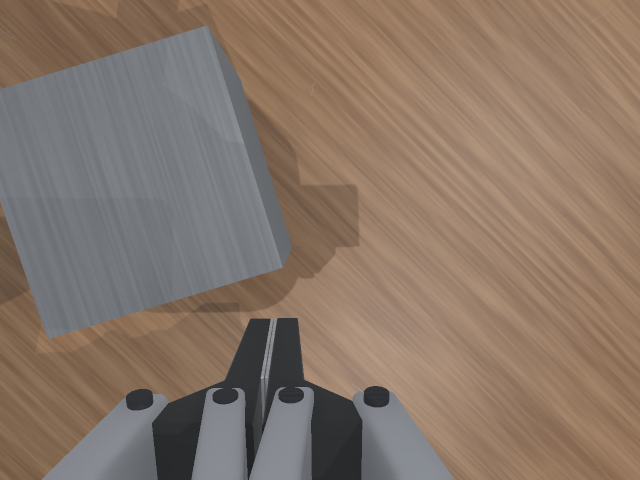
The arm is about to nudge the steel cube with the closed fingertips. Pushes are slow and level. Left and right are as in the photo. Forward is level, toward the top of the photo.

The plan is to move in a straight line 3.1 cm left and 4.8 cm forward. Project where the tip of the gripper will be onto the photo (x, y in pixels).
[146, 153]

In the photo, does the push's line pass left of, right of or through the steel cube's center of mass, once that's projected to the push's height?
Right of it

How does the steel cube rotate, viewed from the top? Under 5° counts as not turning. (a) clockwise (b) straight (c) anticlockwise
c
